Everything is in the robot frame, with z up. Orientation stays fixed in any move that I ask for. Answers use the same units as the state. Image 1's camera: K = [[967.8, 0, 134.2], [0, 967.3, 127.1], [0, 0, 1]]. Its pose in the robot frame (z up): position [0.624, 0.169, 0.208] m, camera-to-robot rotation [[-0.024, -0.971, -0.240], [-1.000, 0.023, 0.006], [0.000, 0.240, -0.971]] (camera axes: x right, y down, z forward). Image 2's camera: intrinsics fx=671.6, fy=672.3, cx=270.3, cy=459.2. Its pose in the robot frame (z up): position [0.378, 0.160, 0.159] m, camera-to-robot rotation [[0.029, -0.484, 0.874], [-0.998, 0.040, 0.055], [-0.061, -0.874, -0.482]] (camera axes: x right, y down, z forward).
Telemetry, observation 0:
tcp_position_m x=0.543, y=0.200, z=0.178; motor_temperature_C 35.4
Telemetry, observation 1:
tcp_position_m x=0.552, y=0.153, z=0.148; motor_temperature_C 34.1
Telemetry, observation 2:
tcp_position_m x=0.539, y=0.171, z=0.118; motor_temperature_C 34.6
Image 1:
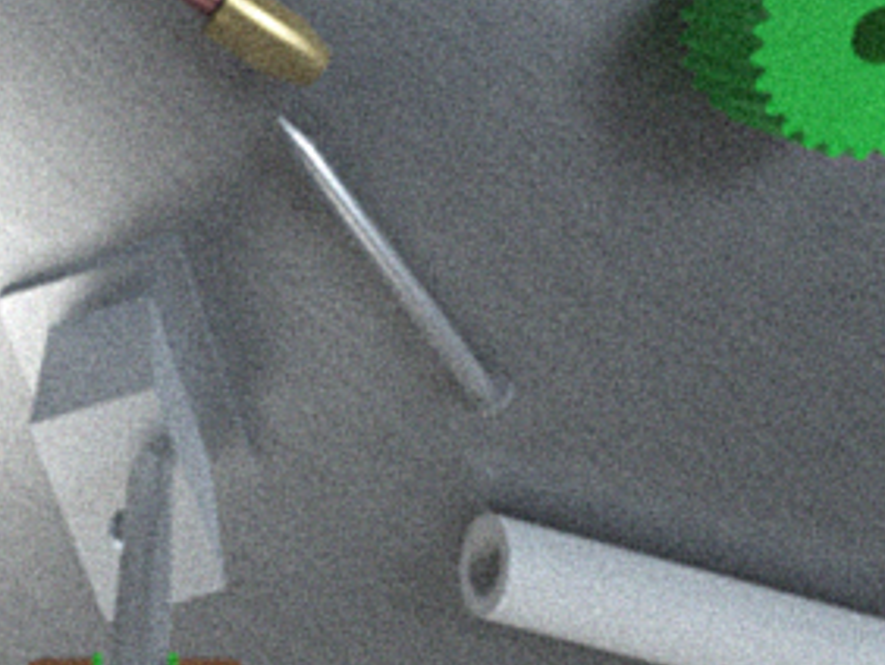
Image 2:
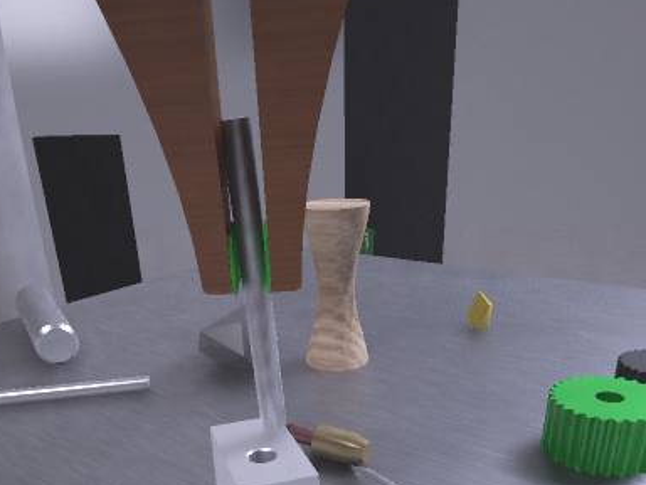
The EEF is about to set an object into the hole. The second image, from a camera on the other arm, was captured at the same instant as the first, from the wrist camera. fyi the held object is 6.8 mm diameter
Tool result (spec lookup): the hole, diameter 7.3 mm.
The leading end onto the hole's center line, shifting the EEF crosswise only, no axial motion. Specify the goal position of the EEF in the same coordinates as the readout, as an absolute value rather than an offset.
x=0.527, y=0.174, z=0.118

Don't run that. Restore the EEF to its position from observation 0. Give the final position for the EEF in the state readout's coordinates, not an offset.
x=0.543, y=0.200, z=0.178

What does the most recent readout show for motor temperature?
34.6 C
